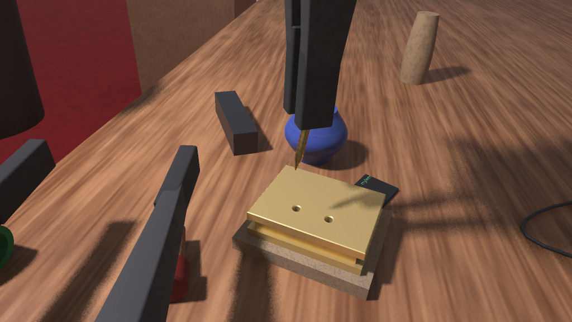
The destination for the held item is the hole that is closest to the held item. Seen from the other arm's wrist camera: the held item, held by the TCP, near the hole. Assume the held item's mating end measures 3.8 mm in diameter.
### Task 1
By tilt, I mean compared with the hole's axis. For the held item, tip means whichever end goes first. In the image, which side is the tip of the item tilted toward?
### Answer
Left

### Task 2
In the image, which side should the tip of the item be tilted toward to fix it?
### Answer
Right

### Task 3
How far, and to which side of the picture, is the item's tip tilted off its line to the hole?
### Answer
9° to the left

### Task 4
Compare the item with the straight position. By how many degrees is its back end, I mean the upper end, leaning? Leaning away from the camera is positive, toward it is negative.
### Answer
+24°

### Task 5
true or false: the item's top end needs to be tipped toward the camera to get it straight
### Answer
true

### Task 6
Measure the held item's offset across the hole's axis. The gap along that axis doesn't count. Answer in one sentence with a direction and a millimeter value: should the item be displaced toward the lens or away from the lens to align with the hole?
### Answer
It should be displaced 3.8 mm away from the lens.

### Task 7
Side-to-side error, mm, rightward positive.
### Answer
-2.2 mm
